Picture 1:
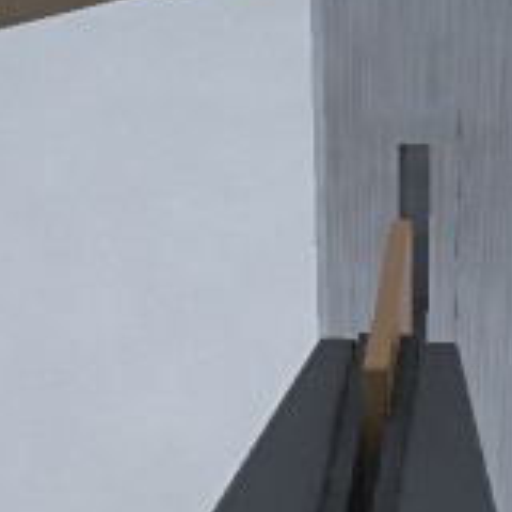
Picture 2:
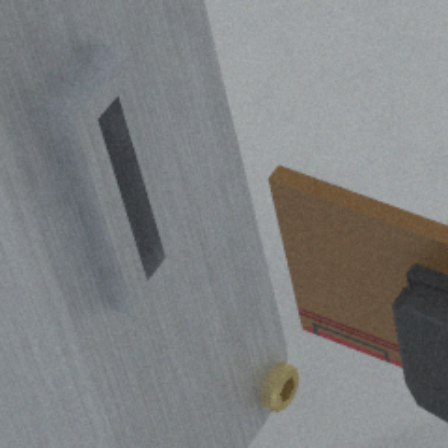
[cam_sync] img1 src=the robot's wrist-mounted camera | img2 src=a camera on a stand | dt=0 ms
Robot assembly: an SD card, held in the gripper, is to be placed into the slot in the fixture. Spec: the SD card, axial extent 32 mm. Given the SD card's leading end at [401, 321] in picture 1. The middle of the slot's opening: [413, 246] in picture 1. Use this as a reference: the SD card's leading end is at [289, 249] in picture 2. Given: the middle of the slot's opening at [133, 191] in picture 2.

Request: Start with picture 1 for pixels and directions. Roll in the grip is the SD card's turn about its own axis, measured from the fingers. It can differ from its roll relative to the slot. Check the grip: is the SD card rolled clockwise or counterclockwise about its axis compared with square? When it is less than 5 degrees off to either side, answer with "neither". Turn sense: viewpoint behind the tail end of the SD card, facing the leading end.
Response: neither
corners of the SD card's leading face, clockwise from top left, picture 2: [277, 164], [311, 315], [300, 329], [266, 178]
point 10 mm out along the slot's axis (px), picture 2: [213, 221]
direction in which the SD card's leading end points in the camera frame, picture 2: [-0.90, -0.33, 0.28]
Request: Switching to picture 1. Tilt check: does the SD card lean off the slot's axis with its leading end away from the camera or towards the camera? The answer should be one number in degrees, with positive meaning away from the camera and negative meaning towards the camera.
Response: 0.0
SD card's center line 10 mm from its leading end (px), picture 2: [373, 280]
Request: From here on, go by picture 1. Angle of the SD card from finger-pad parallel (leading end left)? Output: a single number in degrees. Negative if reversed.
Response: 0.0
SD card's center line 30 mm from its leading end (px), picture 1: [377, 472]
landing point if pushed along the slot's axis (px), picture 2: [133, 191]
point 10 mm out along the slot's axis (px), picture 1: [407, 284]
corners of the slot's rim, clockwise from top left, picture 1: [398, 143], [430, 144], [427, 343], [396, 342]
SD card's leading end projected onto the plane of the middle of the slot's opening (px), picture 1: [413, 246]
